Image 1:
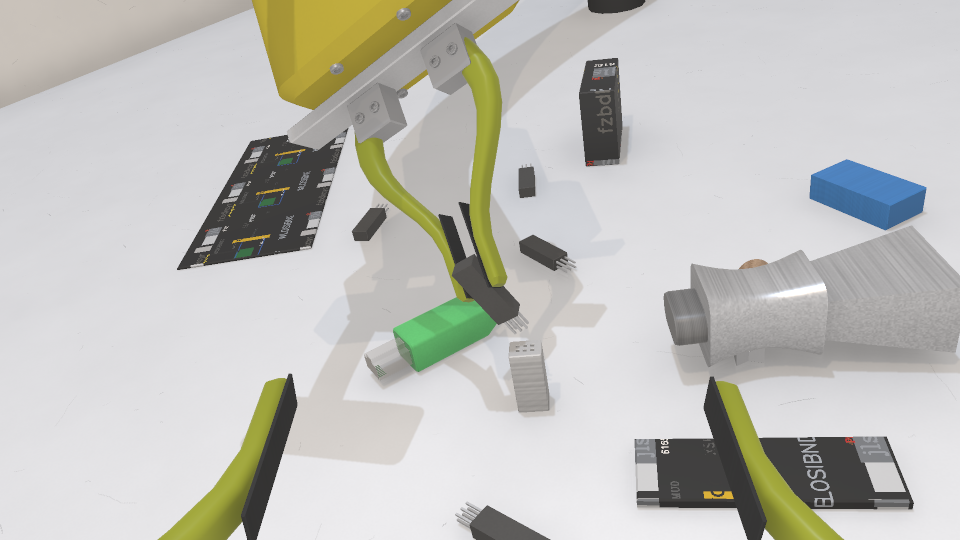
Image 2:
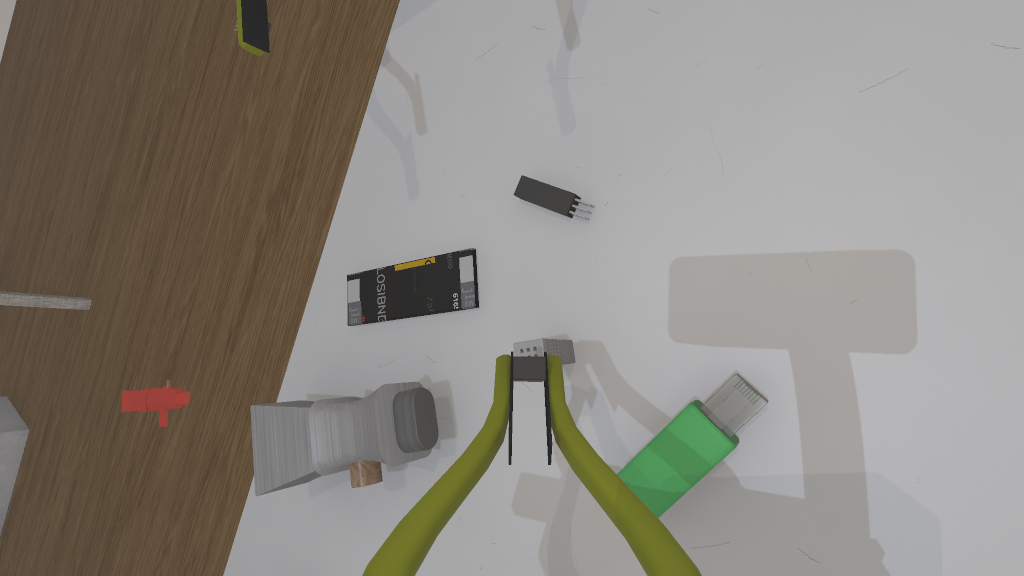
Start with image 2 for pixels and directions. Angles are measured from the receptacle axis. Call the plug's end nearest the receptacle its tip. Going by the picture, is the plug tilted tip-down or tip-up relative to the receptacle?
tip-down
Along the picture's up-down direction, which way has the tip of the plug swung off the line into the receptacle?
Downward
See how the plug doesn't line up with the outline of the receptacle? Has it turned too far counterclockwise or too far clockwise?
clockwise
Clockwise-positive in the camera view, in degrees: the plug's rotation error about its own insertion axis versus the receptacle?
7°
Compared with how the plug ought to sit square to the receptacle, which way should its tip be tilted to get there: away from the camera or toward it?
Toward it
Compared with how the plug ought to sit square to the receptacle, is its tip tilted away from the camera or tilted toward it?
Away from the camera
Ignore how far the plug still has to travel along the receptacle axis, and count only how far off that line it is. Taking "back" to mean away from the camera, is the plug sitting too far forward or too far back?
too far forward
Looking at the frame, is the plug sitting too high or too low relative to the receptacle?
Too low
